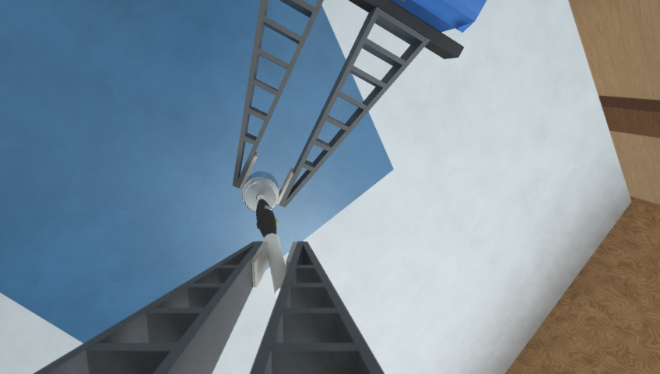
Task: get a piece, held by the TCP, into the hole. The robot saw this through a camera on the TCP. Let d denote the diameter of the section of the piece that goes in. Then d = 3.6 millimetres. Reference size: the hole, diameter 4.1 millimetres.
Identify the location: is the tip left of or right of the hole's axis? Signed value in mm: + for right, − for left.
0
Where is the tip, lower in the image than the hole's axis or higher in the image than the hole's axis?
Higher
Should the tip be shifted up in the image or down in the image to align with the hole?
Down
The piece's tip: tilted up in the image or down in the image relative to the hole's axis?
Up
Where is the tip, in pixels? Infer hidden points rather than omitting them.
x=260, y=197
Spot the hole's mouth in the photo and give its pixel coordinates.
x=260, y=197
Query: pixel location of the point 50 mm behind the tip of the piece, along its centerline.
x=277, y=263
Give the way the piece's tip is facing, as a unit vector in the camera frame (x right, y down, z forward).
[-0.30, -0.47, 0.83]
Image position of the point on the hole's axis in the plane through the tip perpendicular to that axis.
x=260, y=199
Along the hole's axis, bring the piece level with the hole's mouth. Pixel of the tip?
x=260, y=195
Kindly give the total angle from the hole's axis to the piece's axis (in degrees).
18.1°
